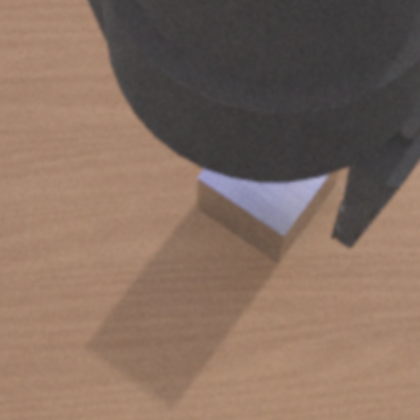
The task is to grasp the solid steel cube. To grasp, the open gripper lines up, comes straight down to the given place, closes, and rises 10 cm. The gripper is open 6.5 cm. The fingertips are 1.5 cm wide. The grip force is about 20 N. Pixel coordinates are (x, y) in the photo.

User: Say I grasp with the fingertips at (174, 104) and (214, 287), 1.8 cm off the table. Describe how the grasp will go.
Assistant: It slips out as the fingers close.
